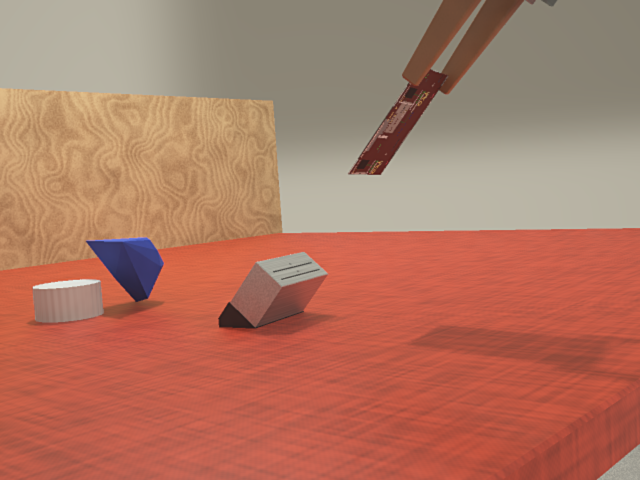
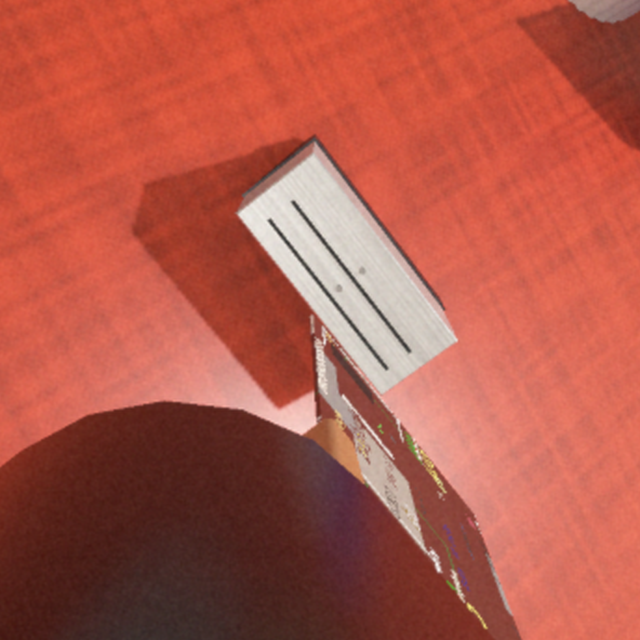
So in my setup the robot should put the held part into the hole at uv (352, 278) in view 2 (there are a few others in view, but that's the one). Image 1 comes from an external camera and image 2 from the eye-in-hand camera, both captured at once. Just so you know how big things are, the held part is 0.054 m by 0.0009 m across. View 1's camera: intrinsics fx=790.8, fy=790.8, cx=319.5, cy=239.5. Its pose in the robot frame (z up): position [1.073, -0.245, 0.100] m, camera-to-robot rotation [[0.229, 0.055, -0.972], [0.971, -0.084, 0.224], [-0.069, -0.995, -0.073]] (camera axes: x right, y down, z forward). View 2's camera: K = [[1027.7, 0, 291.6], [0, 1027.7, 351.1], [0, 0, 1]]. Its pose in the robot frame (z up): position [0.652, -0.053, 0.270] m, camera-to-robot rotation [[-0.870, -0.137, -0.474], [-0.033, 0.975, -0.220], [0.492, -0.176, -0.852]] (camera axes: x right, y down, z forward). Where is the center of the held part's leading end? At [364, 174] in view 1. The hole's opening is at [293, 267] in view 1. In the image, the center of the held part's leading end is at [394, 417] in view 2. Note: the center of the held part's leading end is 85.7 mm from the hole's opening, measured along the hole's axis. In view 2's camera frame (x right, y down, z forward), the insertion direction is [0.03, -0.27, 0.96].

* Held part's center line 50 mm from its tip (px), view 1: [404, 115]
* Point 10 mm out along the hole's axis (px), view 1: [300, 256]
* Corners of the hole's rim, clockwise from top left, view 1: [273, 271], [310, 262], [311, 263], [274, 272]
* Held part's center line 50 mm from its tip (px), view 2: [425, 534]
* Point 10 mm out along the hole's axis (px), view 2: [353, 285]
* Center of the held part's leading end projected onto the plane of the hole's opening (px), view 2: [373, 315]
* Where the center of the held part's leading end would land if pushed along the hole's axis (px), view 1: [303, 266]
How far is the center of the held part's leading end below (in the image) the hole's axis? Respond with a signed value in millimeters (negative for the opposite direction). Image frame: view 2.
+10.5
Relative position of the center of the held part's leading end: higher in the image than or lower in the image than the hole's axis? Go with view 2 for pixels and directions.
Lower
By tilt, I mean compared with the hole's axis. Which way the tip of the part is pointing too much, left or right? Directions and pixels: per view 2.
It points too much to the left.
